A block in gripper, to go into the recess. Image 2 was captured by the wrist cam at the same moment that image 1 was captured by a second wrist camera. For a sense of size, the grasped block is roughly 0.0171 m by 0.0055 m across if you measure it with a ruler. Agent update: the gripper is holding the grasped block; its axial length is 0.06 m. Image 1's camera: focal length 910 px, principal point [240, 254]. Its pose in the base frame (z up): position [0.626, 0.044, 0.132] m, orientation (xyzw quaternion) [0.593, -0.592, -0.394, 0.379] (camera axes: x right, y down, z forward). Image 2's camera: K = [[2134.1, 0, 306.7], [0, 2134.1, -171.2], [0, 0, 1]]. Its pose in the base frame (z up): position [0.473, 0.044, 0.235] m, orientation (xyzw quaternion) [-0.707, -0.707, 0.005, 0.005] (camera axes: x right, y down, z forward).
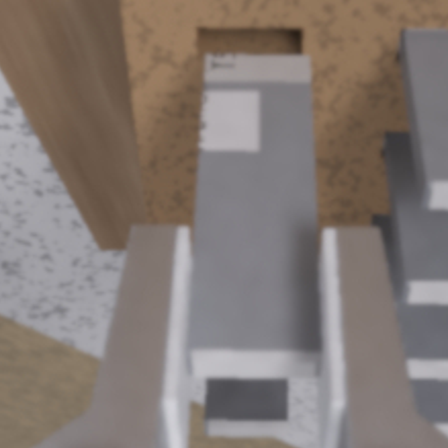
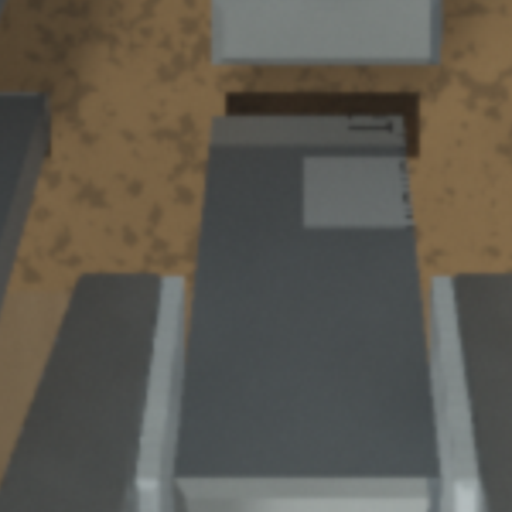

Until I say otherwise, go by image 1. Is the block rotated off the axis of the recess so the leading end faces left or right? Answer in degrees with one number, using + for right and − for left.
0
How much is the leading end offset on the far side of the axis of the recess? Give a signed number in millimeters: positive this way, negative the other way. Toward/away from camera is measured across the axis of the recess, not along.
0.7
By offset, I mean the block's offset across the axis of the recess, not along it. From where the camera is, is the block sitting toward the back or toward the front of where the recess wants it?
back
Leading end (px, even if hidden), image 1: [257, 65]
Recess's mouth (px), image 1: [249, 43]
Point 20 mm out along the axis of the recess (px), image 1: [248, 123]
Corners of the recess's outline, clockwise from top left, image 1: [195, 27], [303, 28], [302, 59], [197, 59]
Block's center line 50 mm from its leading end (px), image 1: [254, 304]
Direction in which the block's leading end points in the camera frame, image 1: [0.02, -0.77, 0.64]
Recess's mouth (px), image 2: [322, 125]
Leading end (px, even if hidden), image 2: [307, 139]
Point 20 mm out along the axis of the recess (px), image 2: [324, 220]
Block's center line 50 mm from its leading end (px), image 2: [307, 437]
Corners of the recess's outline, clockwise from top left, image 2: [224, 92], [420, 92], [419, 158], [225, 158]
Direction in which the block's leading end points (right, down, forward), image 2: [0.00, -0.27, 0.96]
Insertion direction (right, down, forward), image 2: [0.00, -0.27, 0.96]
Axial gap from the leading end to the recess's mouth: 4.8 mm
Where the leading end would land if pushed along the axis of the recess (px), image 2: [307, 118]
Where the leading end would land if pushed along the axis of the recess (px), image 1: [258, 47]
